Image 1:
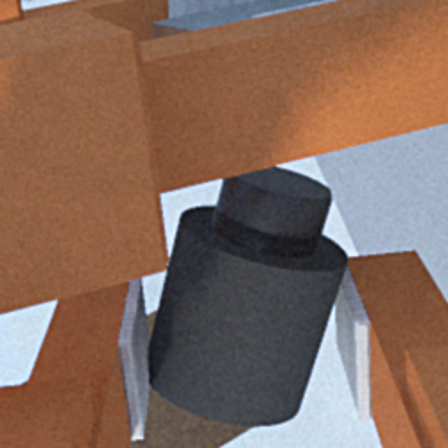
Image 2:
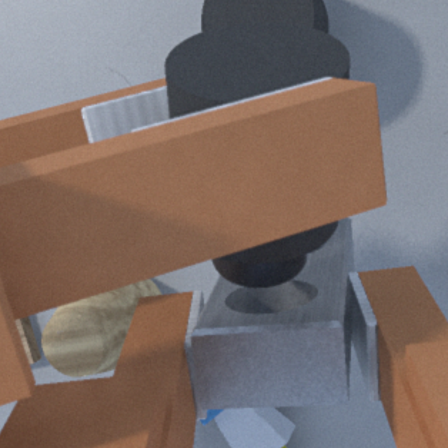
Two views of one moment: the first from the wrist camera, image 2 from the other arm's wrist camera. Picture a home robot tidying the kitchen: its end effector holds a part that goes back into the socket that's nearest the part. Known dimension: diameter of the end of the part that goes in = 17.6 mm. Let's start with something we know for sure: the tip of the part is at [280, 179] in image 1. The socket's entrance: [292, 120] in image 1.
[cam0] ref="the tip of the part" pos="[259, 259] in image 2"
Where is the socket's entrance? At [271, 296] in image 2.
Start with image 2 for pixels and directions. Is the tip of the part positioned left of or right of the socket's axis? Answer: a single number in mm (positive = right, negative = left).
-1.4
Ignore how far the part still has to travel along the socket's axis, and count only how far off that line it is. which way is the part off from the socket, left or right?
left
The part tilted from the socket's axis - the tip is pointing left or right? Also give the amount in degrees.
left, 5°
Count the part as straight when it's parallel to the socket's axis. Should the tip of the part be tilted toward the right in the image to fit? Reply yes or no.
yes
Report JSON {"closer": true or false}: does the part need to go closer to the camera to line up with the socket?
{"closer": false}
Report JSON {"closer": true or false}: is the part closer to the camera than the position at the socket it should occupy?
{"closer": true}
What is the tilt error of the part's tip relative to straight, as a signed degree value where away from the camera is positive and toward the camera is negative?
+19°
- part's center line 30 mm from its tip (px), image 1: [232, 349]
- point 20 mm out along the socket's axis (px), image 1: [298, 241]
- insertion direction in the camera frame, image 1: [-0.13, -0.86, -0.49]
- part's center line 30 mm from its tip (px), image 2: [257, 103]
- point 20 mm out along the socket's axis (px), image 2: [259, 191]
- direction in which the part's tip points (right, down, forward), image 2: [0.05, 0.69, 0.72]
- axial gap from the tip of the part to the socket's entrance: 8.5 mm
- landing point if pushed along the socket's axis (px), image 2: [264, 302]
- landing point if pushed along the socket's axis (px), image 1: [276, 125]
